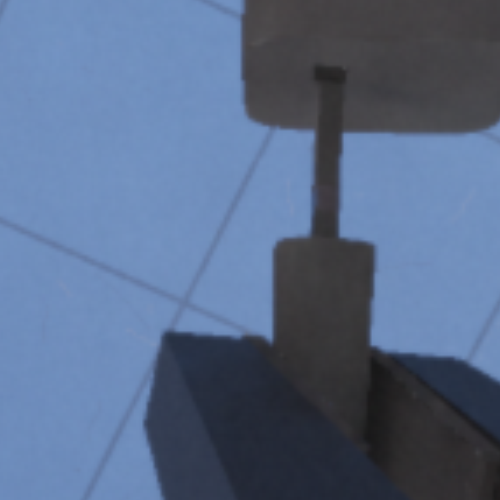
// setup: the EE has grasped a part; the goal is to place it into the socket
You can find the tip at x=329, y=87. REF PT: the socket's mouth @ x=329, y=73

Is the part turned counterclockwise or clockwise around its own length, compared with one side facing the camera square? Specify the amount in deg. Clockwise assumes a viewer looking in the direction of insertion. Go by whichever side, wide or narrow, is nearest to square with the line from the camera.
Can't tell exactly from this view: somewhere between 38° clockwise and 1° clockwise. A closer look or another angle would help.
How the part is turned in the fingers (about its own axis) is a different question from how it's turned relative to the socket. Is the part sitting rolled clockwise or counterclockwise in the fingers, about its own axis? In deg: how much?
Unclear from this view: probably between 12° clockwise and 25° counterclockwise. I'd look again from closer, or from another side.
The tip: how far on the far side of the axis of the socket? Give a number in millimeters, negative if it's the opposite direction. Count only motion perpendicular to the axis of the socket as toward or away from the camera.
3
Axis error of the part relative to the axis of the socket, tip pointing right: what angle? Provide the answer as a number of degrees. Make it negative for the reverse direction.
1
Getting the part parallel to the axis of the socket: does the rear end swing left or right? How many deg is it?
right, 1°
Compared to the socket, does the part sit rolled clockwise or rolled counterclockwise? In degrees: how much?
Unclear from this view: probably between 19° clockwise and 18° counterclockwise. I'd look again from closer, or from another side.
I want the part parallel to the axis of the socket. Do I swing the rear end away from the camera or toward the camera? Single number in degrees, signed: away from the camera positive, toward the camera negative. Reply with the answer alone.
0
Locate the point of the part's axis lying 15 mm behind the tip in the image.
x=323, y=271
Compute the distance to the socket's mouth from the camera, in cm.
11.3 cm
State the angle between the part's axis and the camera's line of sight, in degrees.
74°
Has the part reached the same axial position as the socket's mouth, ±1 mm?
yes
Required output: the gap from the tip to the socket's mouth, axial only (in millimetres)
0 mm
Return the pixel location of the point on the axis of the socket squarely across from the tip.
x=329, y=75
